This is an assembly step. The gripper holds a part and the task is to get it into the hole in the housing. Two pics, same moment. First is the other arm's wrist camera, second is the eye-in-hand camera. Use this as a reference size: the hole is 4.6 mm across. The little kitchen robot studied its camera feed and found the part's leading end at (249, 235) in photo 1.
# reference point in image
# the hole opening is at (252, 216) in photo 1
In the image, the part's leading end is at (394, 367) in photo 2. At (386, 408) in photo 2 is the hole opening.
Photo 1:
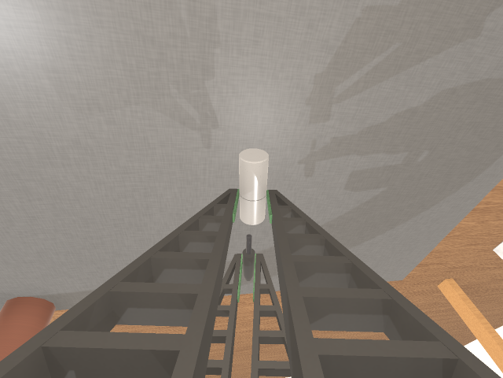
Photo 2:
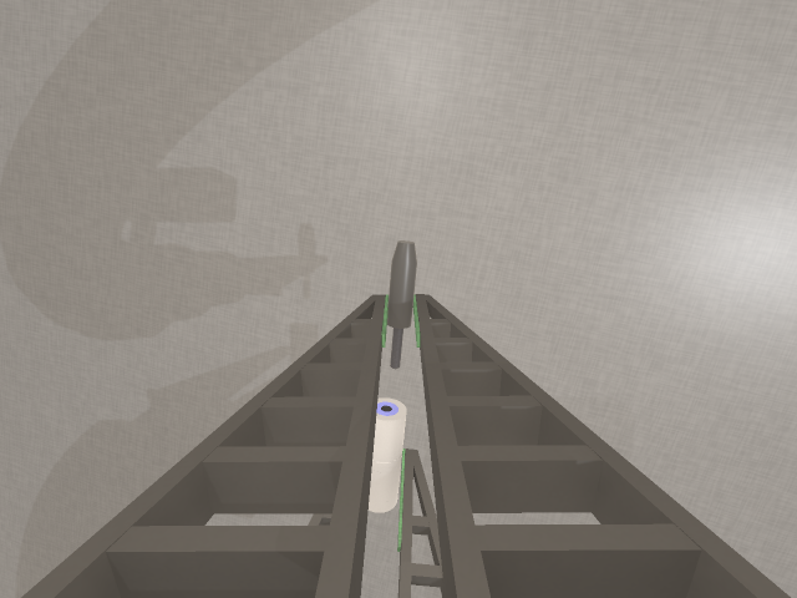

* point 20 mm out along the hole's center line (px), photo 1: (251, 237)
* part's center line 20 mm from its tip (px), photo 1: (248, 254)
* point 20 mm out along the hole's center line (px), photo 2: (390, 363)
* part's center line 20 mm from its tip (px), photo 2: (399, 319)
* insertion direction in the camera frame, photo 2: [-0.08, 0.95, 0.29]
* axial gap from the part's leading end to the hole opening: 18 mm
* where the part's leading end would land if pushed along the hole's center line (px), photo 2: (391, 408)
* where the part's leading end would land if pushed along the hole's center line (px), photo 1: (249, 215)
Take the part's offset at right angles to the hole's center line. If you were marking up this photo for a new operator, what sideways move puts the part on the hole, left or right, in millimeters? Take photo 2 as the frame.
Left, 2 mm
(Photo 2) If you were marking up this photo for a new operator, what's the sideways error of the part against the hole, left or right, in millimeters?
Right, 2 mm
